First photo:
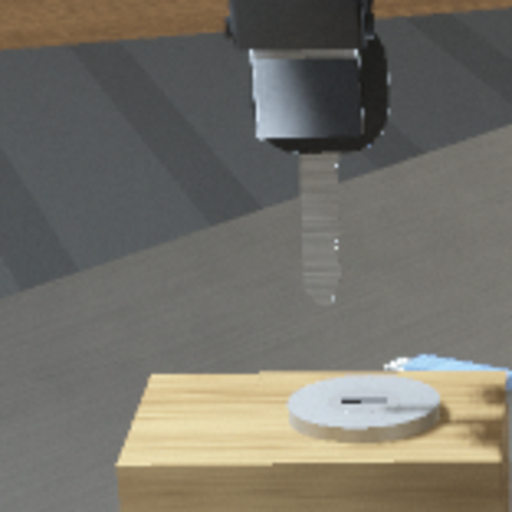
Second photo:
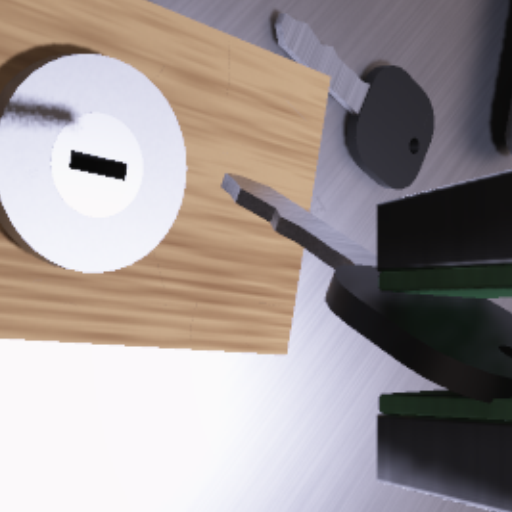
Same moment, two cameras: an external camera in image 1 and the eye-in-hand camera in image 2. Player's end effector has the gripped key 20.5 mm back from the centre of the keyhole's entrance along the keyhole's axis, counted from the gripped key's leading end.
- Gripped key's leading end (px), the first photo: (326, 305)
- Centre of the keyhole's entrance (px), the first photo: (364, 400)
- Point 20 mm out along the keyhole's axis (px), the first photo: (359, 306)
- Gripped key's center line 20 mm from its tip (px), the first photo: (323, 203)
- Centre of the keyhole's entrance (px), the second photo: (98, 165)
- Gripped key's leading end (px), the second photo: (230, 181)
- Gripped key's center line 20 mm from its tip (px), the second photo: (324, 243)
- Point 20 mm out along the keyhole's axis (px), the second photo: (189, 174)
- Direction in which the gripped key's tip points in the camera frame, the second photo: [-0.71, -0.48, 0.52]
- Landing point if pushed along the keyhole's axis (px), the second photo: (138, 171)
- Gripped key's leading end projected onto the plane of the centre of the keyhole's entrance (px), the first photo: (331, 402)

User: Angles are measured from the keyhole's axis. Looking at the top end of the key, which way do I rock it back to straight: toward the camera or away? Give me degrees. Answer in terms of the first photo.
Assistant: Toward the camera, 18.9°

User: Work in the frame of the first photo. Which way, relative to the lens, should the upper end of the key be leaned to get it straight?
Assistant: Toward the lens

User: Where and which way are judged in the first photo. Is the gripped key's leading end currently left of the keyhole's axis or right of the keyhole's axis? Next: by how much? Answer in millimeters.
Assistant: 6.5 mm left

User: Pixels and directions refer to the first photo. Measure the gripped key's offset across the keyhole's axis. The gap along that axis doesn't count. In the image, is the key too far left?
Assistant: Yes

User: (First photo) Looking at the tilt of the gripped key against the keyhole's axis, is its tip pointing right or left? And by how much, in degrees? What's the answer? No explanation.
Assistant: 1.3° left

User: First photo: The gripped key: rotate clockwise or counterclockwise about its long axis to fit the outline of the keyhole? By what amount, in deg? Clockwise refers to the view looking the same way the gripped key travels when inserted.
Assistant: 3.0° clockwise
